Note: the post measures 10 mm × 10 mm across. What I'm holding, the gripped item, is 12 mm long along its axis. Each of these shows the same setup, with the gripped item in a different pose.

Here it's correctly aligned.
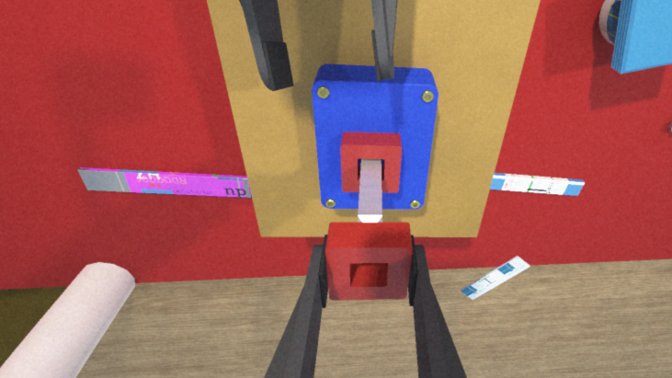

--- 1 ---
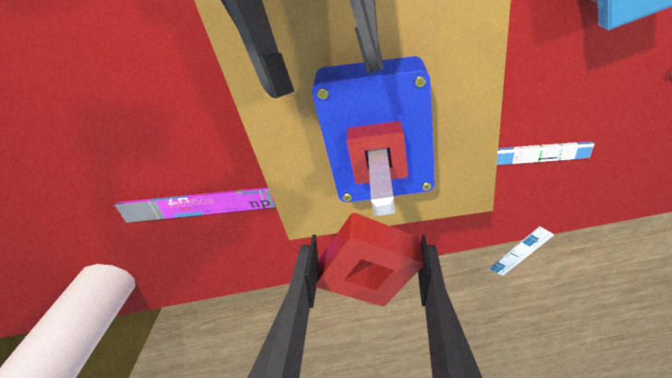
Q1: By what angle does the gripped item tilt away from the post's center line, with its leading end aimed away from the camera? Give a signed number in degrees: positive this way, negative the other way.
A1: 0
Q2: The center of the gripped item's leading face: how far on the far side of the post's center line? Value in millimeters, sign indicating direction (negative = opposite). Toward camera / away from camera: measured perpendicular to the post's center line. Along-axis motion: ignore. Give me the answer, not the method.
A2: -2.2
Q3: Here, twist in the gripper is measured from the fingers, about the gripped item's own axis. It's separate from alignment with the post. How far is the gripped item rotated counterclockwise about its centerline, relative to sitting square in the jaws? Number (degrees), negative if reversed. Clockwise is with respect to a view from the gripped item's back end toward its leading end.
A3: -28
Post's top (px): [383, 209]
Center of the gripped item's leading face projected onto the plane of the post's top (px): [367, 207]
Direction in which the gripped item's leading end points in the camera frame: [-0.06, -0.58, 0.81]

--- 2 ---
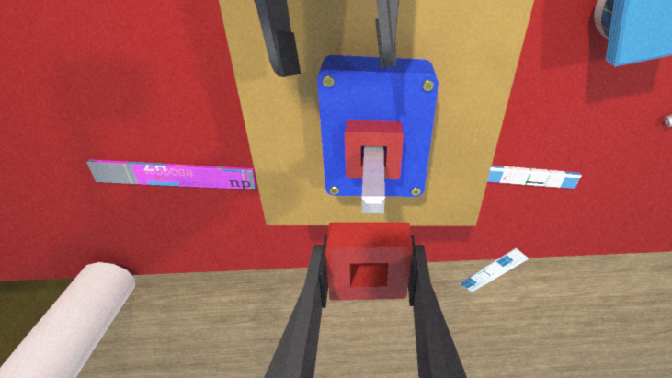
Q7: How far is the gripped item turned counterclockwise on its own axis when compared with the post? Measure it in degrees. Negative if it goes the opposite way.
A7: 0
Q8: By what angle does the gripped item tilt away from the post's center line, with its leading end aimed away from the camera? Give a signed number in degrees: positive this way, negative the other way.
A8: 0
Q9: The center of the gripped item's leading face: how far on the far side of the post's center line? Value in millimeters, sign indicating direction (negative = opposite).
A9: 1.1
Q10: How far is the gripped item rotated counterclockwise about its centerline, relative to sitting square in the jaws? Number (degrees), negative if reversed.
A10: 0
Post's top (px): [373, 208]
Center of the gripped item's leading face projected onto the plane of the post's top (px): [370, 210]
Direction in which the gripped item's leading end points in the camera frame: [-0.07, -0.58, 0.81]

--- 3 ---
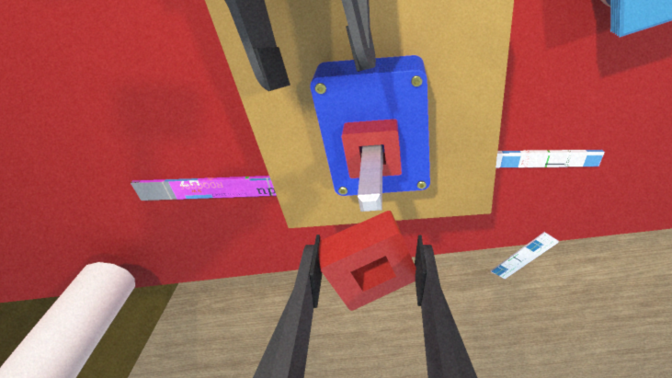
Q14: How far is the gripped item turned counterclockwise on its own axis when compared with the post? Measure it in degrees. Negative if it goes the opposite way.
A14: 12
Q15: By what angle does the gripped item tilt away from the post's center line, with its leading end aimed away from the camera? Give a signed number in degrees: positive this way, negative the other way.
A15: 3
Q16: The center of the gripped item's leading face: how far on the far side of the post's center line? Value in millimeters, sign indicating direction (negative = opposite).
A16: -3.1
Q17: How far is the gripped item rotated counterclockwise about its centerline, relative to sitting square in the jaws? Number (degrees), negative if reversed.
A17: 20
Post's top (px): [369, 205]
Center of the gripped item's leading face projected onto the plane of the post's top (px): [369, 200]
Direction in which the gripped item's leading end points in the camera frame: [-0.32, -0.54, 0.78]

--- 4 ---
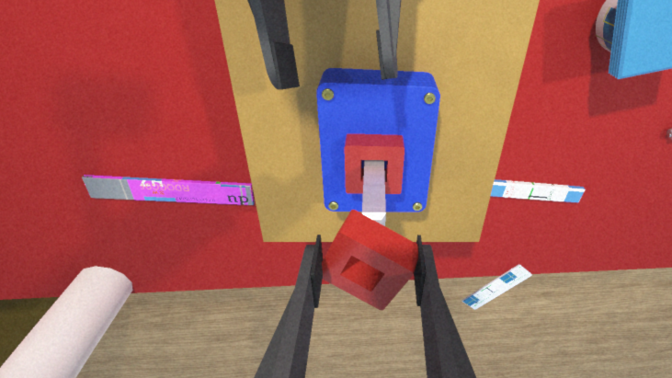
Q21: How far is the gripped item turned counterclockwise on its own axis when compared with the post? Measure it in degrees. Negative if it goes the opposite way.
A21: -21
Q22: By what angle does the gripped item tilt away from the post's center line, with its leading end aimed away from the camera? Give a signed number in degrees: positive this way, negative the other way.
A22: -2
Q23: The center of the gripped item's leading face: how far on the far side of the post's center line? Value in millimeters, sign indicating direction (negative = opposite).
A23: 0.2
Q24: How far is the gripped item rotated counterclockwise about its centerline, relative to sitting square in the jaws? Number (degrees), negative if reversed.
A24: -21
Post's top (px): [373, 224]
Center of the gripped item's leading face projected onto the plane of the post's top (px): [373, 225]
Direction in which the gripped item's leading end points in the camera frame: [0.27, -0.54, 0.80]

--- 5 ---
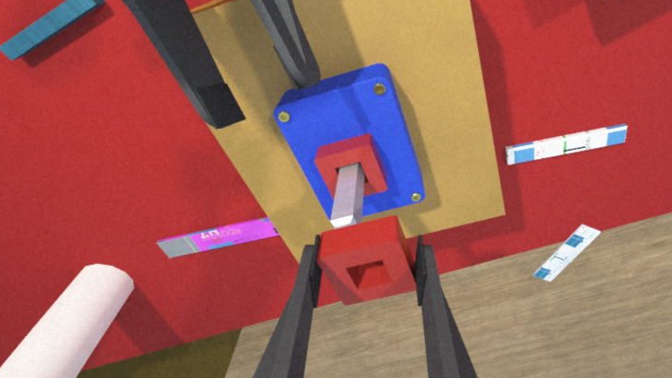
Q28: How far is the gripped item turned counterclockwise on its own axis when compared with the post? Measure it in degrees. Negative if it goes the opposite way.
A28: -1
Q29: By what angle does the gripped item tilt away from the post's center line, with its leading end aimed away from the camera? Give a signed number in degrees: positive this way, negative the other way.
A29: -3
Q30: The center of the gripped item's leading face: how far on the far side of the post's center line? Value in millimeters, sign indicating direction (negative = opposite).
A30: -3.3
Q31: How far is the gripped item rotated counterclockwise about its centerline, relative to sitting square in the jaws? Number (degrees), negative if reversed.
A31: 18
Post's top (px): [345, 229]
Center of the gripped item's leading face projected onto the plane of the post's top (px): [370, 225]
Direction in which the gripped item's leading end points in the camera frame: [-0.07, -0.58, 0.81]

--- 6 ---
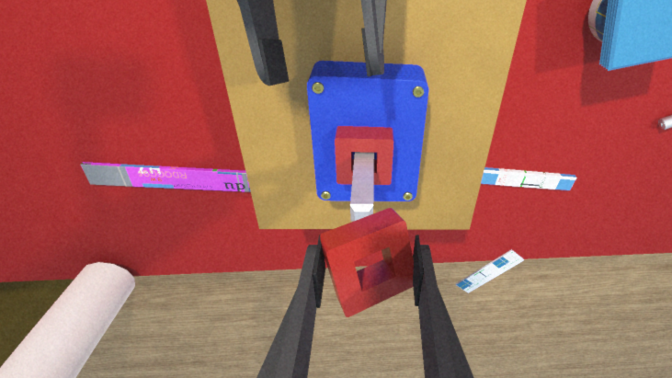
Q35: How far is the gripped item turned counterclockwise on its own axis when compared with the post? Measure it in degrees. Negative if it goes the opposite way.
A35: 10
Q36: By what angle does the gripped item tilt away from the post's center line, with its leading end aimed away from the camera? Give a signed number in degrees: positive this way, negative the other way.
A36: 19
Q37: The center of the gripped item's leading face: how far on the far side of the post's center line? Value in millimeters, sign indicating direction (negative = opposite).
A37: -1.2
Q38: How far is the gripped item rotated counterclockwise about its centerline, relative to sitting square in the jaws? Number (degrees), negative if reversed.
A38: 13
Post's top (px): [361, 216]
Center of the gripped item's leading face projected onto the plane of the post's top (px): [365, 214]
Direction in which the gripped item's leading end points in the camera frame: [-0.42, -0.28, 0.86]

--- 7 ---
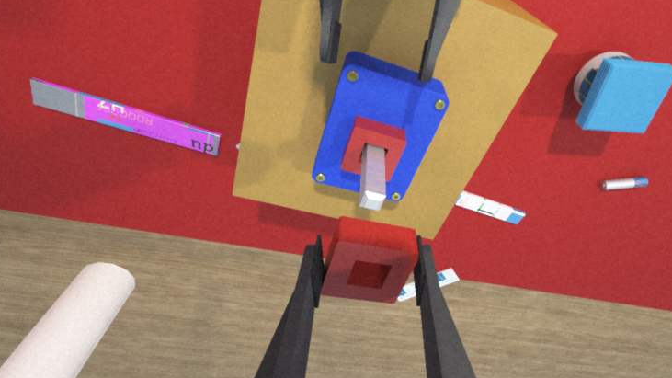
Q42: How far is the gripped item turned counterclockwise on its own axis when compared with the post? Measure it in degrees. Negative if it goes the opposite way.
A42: 2
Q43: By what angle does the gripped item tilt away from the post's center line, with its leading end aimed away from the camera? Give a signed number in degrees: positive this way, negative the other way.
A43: 1
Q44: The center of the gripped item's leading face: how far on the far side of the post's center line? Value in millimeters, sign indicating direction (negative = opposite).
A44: -4.2
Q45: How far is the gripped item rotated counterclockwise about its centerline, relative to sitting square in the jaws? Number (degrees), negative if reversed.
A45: -15
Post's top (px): [372, 204]
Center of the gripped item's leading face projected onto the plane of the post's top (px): [369, 197]
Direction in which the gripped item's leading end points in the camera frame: [-0.10, -0.57, 0.82]
